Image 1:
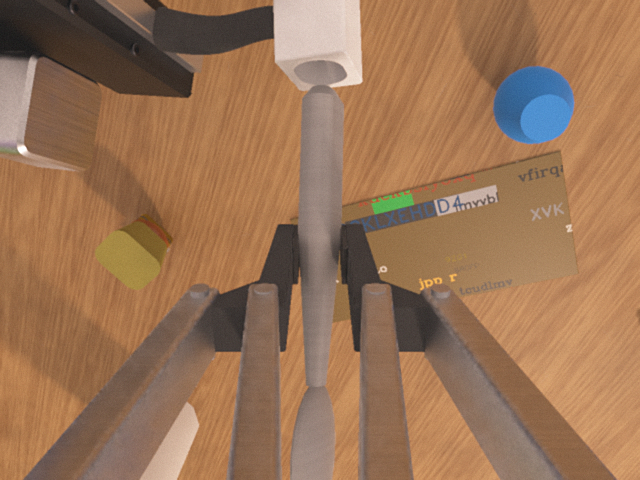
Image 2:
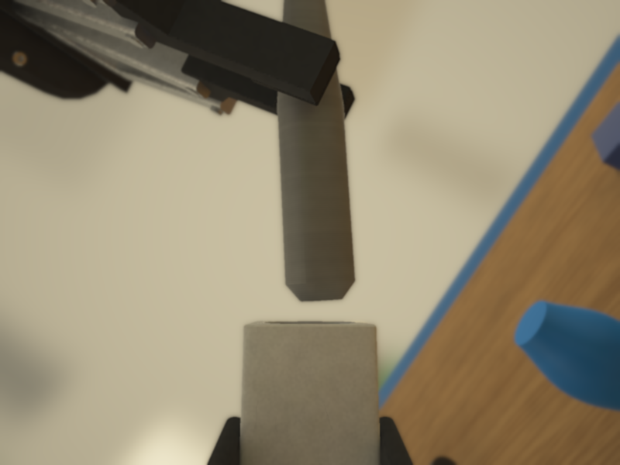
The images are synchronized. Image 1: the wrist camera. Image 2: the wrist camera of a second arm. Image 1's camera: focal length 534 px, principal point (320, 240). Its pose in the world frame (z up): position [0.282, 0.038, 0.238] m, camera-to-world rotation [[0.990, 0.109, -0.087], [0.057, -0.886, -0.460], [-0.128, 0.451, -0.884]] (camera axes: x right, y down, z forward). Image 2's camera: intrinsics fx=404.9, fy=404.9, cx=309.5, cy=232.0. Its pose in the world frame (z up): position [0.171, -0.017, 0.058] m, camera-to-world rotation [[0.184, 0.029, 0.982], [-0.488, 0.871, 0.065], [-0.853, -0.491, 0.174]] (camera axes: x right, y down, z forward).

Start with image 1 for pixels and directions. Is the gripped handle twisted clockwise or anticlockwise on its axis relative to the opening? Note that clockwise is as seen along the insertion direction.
anticlockwise
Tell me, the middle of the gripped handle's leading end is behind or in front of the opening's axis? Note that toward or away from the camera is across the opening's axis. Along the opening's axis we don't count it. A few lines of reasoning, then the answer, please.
Image 1: leading end at (323, 90), opening at (321, 73)
Image 2: leading end at (321, 300), opening at (310, 322)
Let g be the gap along the axis, d the offset away from image 1's camera, and s the offset to the right in image 1
s ≈ 0.6 mm
In image 1 it looks 5.4 mm out along the axis: 0.93 g + 0.37 d = 5.4
In image 2 it looks 2.6 mm across the axis (right is positive): 0.97 d + 0.25 s = 2.6
Solving: g = 4.8 mm, d = 2.5 mm
Answer: behind
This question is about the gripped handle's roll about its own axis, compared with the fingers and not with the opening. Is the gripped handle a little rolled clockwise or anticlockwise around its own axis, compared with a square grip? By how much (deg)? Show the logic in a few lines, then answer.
Across its leading end, its midline runs from (313, 92) to (333, 89)
Square in the fingers, that would run from (312, 90) to (334, 91)
So it's rolled about 26° anticlockwise
Answer: anticlockwise, 26°
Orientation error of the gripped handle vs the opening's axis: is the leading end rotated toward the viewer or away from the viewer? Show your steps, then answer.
If it were straight, the gripped handle would be seen about 70° from end-on
It's seen about 68° from end-on
Its rear end leans 70 - 68 = 2° toward the viewer, so its leading end points away from the viewer
Answer: away
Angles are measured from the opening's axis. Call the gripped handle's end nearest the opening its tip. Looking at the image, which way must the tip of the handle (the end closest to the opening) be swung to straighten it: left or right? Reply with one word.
left
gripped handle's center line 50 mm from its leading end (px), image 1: (319, 245)
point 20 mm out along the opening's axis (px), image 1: (322, 135)
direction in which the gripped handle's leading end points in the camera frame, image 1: [0.03, -0.99, 0.12]
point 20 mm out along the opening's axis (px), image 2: (310, 235)
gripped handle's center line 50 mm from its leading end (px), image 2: (309, 93)
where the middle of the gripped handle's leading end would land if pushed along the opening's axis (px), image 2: (321, 322)
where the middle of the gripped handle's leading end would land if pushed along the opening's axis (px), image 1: (323, 76)
